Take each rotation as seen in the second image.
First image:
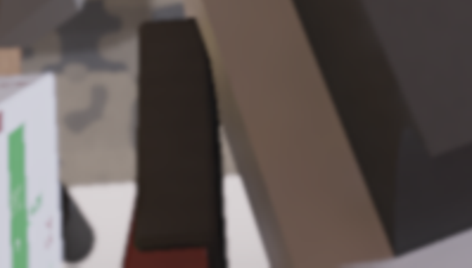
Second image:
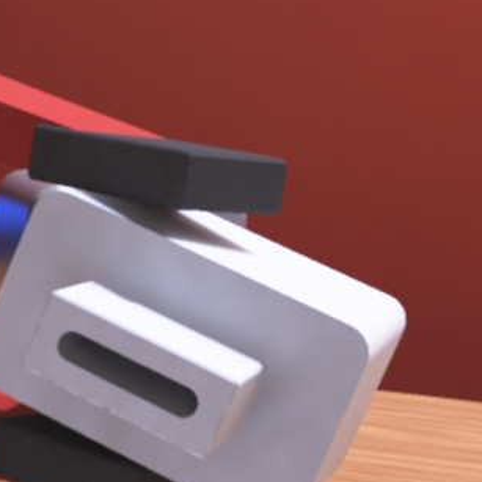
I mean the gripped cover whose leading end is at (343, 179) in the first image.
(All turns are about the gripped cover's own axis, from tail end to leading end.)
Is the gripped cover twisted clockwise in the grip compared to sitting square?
Yes
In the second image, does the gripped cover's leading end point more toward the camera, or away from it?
Toward
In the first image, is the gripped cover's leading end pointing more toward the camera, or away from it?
Away
